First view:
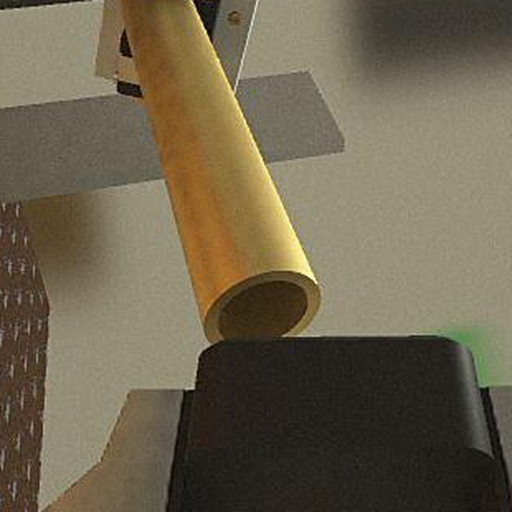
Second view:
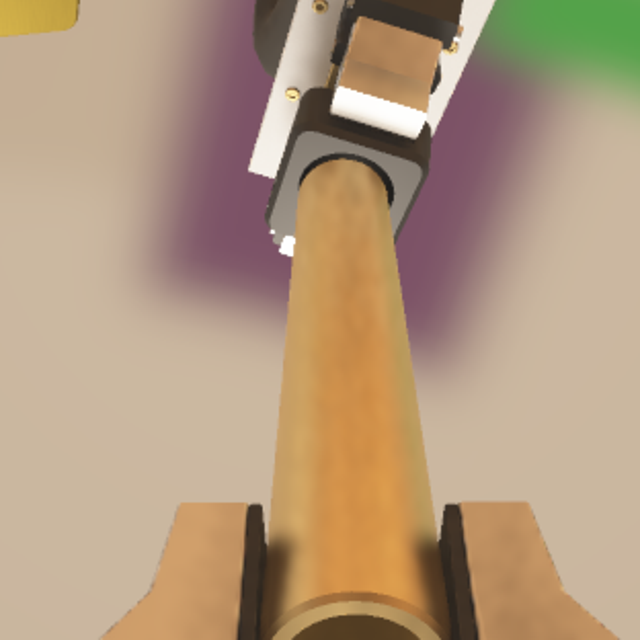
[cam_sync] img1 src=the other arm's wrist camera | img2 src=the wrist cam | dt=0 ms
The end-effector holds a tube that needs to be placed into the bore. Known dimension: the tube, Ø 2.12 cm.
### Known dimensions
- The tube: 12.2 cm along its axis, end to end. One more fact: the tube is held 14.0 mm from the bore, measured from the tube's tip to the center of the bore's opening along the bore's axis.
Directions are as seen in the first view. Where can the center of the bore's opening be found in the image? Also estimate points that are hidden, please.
(315, 394)
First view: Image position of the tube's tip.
(263, 314)
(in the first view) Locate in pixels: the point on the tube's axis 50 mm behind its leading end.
(204, 142)
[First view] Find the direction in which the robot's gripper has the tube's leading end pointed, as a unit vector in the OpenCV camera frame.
[0.33, 0.57, -0.76]
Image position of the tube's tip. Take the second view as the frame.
(342, 200)
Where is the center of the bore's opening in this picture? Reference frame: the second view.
(346, 190)
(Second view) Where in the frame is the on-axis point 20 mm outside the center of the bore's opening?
(336, 245)
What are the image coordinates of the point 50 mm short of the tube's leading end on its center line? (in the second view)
(345, 311)
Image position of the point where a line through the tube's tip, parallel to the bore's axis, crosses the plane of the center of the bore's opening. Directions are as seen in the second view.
(349, 163)
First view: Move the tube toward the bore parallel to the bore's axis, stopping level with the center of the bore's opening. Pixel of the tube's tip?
(259, 389)
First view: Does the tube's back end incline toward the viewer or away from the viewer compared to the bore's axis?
away
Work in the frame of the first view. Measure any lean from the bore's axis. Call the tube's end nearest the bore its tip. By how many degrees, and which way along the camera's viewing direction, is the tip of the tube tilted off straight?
3° toward the camera
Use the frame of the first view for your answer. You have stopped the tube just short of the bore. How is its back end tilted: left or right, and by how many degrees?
Left, 19°
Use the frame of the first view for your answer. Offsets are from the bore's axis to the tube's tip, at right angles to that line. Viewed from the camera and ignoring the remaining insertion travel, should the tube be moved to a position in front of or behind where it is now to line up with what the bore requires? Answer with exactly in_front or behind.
behind
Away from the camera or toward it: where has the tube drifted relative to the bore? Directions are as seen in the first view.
Toward it
